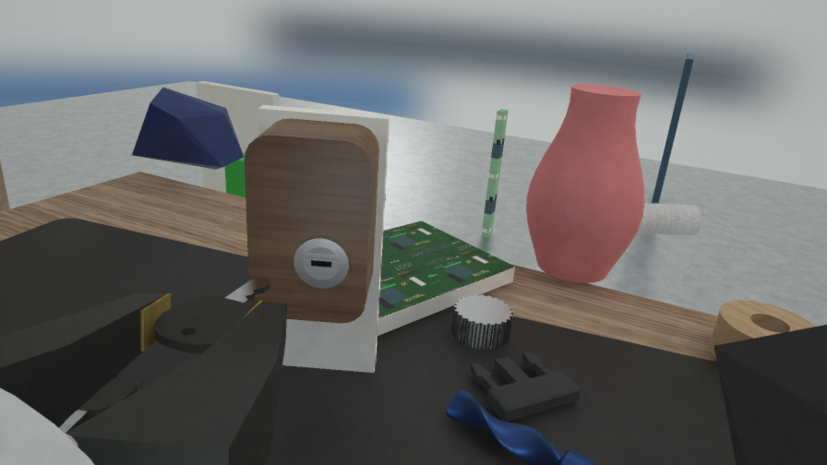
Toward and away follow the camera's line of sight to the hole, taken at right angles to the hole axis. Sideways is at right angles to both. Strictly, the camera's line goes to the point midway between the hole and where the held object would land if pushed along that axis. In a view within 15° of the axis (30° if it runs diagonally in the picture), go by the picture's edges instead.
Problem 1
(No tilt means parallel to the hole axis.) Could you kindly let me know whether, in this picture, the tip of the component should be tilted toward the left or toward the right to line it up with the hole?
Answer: The tip should be tilted toward the left.
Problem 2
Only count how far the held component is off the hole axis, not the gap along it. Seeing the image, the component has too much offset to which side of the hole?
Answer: The left
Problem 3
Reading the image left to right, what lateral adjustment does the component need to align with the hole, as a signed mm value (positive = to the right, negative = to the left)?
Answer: +14.3 mm
